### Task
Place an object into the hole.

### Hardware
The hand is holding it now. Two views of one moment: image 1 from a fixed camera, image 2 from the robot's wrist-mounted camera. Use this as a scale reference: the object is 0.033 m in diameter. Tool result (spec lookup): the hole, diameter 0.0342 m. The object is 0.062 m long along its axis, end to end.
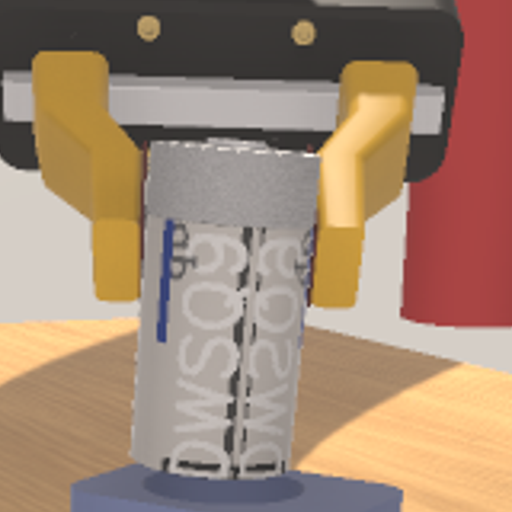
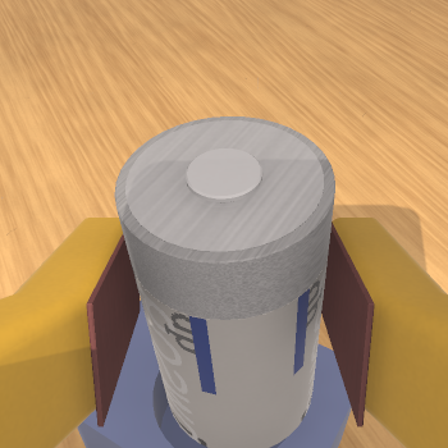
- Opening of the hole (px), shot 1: [223, 485]
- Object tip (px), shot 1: [209, 462]
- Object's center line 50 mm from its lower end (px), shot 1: [231, 207]
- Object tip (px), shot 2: [239, 381]
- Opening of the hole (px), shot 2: [226, 392]
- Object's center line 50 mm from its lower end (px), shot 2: [228, 228]
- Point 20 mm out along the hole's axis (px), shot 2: [225, 345]
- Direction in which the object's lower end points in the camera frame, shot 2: [0.05, 0.71, 0.70]
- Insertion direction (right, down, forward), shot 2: [0.00, 0.71, 0.71]
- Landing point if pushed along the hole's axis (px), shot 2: [239, 391]
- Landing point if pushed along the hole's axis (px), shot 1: [208, 485]
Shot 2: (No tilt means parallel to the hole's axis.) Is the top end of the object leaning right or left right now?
Left
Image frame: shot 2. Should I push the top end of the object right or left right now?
Right
